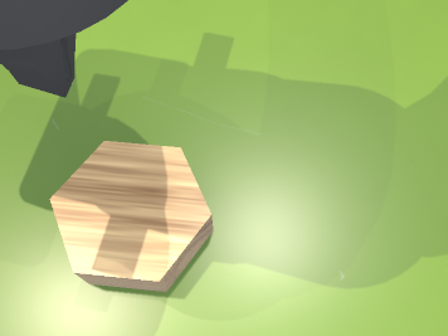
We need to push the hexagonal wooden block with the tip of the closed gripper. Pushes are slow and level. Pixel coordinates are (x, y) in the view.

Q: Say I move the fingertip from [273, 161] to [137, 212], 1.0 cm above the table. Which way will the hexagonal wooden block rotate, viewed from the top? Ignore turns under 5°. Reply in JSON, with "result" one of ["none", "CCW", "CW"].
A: {"result": "none"}
